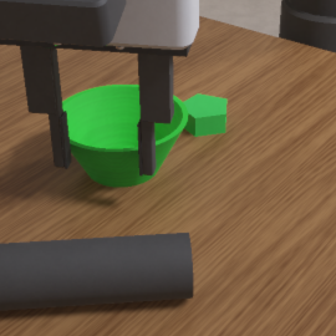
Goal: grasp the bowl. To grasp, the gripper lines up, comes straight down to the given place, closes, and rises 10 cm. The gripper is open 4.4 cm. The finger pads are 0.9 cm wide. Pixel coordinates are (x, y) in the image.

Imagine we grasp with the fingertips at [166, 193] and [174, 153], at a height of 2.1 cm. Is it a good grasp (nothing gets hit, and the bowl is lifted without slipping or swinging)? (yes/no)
no
